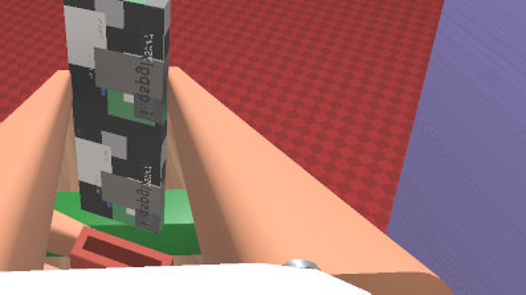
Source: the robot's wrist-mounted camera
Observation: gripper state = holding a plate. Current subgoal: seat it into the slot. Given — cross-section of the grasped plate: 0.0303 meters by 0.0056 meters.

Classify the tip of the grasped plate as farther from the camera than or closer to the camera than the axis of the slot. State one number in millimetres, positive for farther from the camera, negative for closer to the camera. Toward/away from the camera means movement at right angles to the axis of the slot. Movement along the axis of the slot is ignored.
0.2
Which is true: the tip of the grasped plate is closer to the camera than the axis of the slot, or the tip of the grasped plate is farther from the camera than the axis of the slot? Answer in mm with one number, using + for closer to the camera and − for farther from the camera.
-0.2
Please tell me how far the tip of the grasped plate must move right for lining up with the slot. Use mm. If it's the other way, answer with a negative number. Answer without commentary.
-0.2
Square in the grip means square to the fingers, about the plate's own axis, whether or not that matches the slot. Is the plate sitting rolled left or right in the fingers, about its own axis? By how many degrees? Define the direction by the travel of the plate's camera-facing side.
Left, 23°
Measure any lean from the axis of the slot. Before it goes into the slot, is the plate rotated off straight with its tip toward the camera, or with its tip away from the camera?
It's rotated with its tip toward the camera.
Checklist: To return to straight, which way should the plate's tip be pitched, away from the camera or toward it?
The tip should be pitched 2° away from the camera.
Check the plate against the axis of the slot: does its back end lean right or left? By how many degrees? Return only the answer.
Left, 1°
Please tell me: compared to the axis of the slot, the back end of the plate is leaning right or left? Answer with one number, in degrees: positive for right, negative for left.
-1
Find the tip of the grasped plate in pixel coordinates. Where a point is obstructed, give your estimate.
(122, 216)
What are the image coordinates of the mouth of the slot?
(121, 254)
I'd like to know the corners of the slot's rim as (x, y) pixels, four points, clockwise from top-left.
(88, 235), (162, 261), (157, 275), (81, 248)
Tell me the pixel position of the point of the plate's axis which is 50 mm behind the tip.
(119, 113)
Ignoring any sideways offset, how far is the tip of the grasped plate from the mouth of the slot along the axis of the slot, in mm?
23.8 mm
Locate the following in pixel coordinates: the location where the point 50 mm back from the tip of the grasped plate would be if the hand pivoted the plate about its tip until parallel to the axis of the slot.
(122, 117)
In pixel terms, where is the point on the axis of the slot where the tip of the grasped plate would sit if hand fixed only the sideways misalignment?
(121, 216)
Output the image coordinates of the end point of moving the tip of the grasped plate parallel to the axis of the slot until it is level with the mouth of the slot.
(122, 254)
